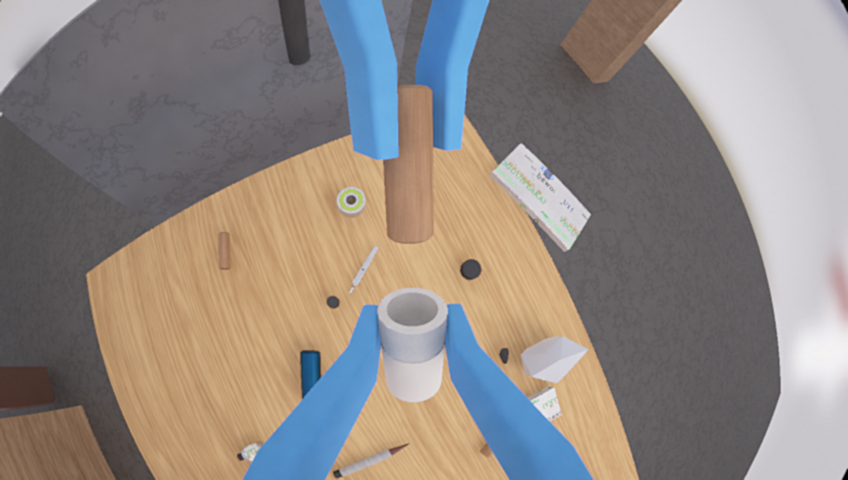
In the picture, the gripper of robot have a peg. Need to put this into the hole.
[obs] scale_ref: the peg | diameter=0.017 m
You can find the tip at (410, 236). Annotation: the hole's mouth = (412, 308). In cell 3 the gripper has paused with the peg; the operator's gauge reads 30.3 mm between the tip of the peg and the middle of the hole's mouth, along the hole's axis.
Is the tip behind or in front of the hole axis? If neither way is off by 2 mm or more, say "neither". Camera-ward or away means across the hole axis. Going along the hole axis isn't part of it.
Behind
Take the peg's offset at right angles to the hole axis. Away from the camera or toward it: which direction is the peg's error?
Away from the camera.
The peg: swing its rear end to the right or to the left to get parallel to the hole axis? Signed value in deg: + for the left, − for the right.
-1.1
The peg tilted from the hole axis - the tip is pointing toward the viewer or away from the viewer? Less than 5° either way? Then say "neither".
Toward
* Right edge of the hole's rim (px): (438, 307)
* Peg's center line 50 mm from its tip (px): (406, 94)
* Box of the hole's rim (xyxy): [386, 292, 438, 326]
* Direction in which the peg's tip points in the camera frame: [0.02, 0.93, 0.37]
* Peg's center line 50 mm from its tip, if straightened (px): (409, 94)
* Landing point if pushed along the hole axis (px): (411, 300)
